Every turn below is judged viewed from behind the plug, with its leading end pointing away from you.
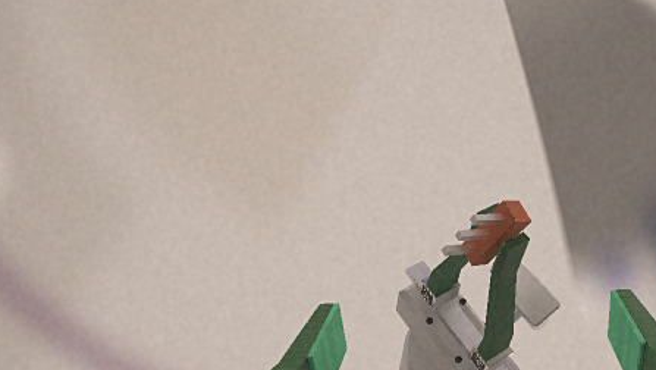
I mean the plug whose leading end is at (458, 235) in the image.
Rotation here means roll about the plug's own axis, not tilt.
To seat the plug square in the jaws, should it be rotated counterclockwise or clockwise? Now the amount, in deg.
Clockwise, 7°
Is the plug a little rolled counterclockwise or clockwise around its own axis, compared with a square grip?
Counterclockwise
